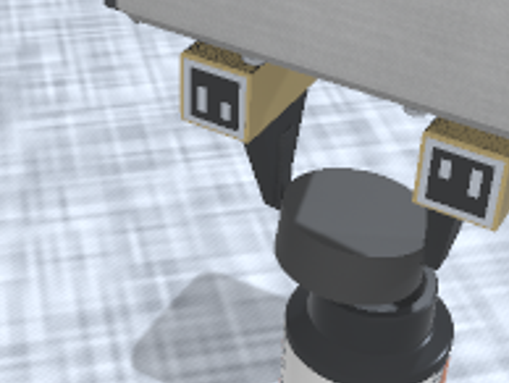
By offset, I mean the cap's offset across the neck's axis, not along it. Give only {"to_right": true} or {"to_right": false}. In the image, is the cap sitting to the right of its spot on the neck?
{"to_right": false}
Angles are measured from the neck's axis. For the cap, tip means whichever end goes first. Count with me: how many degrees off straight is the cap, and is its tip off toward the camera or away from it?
4 degrees, toward the camera.
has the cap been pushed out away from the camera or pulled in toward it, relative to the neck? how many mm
pulled in toward the camera, 4.6 mm
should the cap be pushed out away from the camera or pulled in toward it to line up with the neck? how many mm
pushed out away from the camera, 4.6 mm
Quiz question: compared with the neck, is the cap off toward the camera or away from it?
Toward it
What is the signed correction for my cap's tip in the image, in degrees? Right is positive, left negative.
6°
